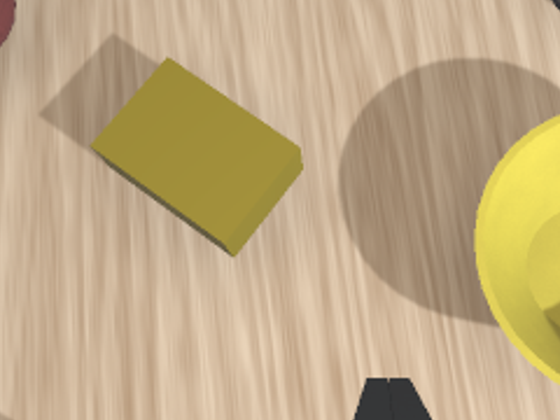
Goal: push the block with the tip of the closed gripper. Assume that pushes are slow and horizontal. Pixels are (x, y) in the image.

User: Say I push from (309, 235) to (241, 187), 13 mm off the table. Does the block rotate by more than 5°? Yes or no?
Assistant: No
